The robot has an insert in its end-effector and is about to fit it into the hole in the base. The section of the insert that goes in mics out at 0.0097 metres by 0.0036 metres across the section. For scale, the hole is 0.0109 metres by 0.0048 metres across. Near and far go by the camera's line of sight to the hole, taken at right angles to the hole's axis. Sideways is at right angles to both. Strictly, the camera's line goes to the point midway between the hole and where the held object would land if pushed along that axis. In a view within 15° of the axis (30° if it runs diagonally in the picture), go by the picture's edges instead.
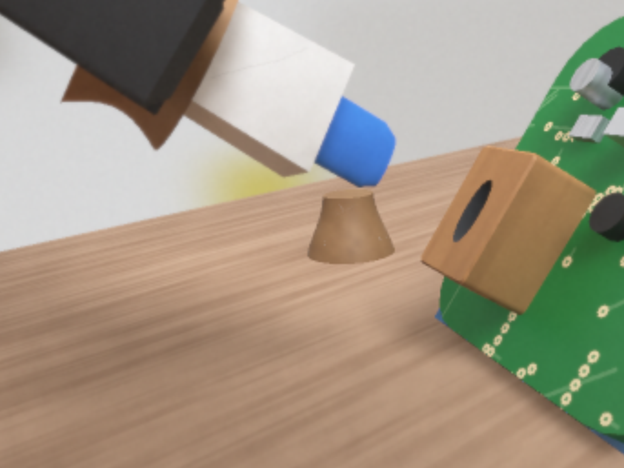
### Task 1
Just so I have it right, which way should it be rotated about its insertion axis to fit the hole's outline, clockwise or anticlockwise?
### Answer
Clockwise
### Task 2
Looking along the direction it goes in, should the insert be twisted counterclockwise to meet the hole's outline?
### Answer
No.
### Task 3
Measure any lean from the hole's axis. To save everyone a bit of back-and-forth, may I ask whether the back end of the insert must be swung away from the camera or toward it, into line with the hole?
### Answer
Away
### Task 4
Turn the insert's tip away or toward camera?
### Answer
toward
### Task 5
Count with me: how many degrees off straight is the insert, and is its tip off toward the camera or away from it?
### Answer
4 degrees, away from the camera.
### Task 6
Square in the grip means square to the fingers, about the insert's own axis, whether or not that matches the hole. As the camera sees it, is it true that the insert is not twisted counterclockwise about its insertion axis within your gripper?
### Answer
No
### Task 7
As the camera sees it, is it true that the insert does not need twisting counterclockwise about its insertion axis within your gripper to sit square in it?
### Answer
Yes
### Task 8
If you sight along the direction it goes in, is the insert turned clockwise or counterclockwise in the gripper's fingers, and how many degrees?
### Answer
Counterclockwise, 15 degrees
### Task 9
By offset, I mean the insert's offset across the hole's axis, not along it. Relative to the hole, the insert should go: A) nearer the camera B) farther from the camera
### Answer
B
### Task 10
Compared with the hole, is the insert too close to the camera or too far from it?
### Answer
Too close
